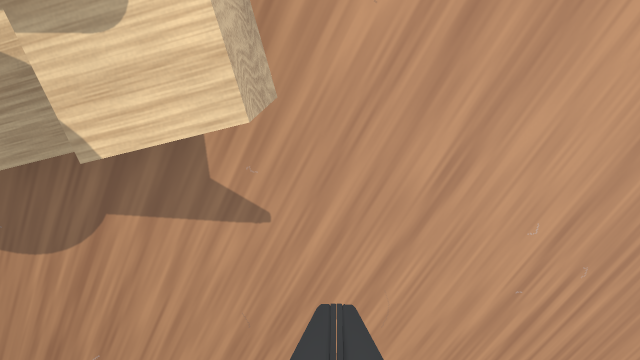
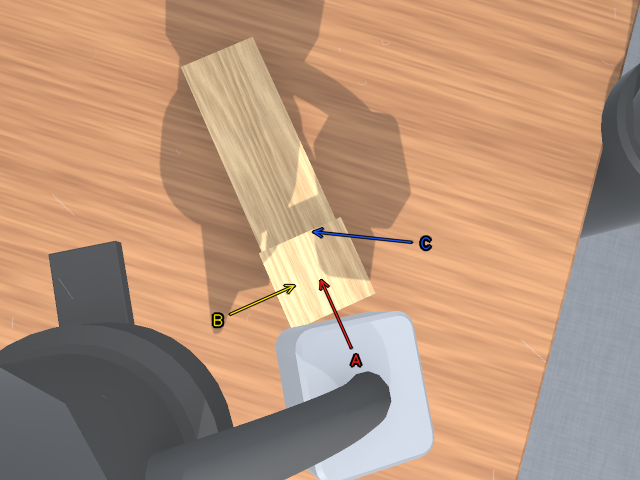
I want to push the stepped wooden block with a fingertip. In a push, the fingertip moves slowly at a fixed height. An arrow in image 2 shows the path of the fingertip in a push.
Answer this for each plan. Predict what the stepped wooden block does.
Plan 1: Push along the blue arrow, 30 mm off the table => It slides, and turns clockwise by about 10° (seen from above).
